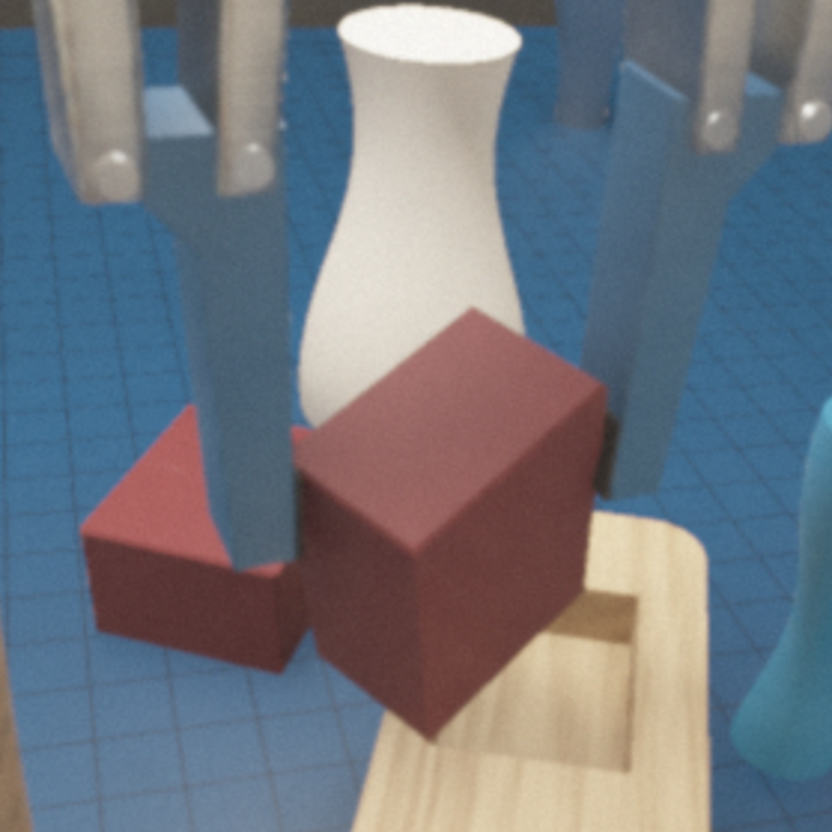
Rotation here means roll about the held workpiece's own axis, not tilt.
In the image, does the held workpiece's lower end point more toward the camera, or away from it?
Away
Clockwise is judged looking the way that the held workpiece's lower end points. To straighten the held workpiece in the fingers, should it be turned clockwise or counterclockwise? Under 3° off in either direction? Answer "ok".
Clockwise
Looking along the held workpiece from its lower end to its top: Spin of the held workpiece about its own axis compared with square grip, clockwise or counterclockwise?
Clockwise
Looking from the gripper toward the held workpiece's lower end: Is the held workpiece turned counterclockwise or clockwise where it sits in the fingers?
Counterclockwise
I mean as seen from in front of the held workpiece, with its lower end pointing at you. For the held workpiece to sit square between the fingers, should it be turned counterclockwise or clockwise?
Counterclockwise
